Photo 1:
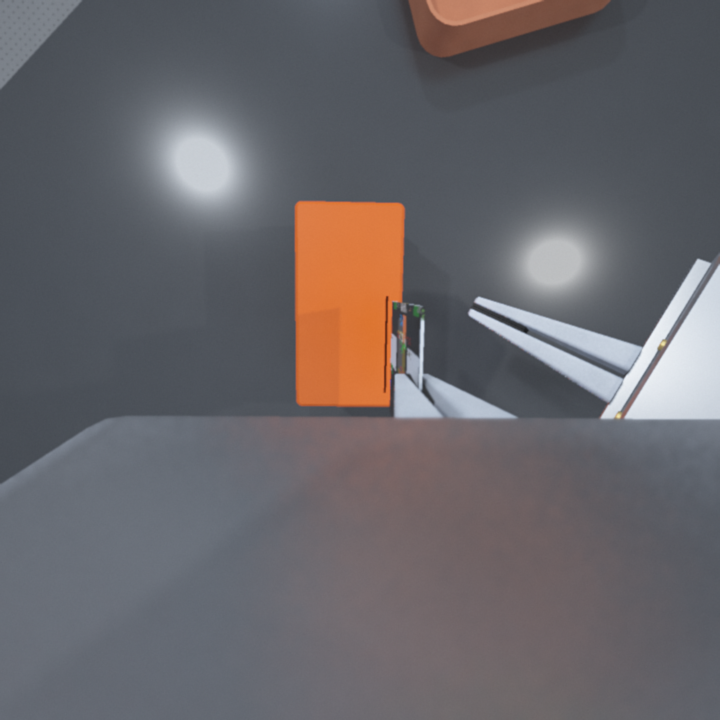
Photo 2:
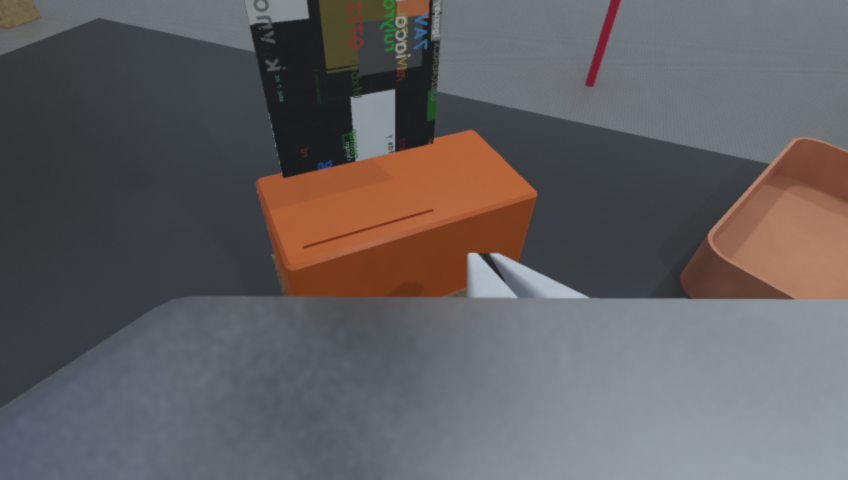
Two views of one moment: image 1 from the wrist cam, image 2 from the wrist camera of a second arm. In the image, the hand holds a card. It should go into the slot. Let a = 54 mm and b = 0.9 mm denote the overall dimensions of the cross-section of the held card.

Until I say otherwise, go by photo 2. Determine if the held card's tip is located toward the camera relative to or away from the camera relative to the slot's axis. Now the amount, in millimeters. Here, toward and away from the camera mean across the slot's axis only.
Toward, 0.7 mm
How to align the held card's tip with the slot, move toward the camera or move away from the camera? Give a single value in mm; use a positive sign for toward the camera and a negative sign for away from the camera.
-0.7
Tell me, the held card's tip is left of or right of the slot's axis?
Left
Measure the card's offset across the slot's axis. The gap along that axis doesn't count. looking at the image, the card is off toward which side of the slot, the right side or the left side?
the left side
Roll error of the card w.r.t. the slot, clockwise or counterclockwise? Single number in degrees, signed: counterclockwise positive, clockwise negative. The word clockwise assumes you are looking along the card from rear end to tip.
0
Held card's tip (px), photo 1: (391, 357)
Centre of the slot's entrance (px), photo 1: (385, 345)
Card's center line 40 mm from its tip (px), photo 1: (401, 371)
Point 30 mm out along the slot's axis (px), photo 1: (391, 352)
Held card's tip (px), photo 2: (362, 159)
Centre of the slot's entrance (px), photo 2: (371, 227)
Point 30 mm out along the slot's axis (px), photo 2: (368, 164)
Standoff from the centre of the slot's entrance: 32.7 mm
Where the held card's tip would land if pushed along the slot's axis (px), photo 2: (366, 229)
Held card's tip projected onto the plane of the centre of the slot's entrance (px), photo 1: (385, 348)
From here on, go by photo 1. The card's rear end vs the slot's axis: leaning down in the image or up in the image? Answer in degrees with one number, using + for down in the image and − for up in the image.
0
